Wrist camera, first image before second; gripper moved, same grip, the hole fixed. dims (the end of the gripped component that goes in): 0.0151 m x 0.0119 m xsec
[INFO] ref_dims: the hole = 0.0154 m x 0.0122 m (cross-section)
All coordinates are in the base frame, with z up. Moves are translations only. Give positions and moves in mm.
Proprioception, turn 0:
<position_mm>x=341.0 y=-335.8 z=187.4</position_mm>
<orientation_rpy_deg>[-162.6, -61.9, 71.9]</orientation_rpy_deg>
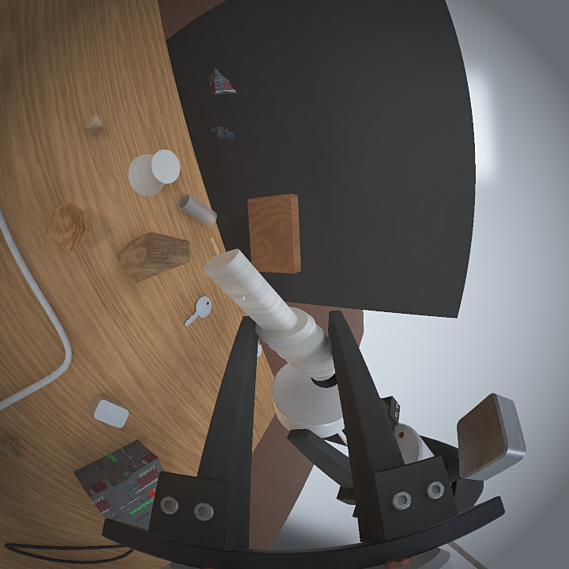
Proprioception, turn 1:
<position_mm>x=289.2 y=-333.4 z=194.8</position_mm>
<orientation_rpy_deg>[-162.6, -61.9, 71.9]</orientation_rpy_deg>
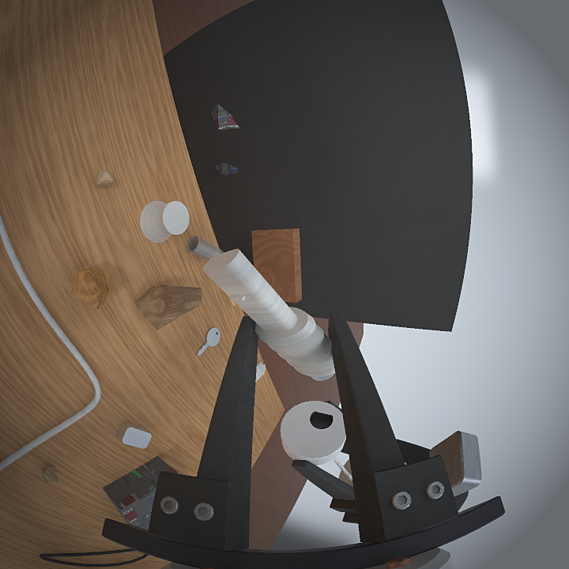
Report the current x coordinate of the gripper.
289.2
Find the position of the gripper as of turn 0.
x=341.0 y=-335.8 z=187.4
